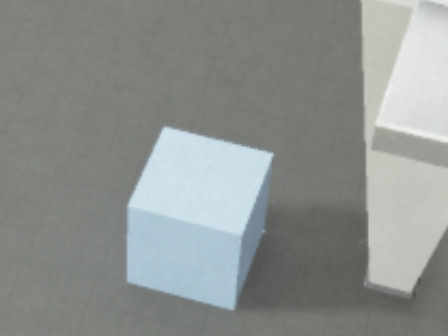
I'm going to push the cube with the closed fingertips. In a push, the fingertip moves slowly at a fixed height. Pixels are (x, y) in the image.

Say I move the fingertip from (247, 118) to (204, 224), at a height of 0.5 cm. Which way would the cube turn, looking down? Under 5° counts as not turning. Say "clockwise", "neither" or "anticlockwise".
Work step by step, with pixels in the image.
In the image, it goes mostly down.
The center of mass is at (198, 219). Projected to the push's height, it's at (197, 241).
The push's line passes through the center of mass.
Pushing down, through the center of mass, slides it with almost no turn.
Answer: neither
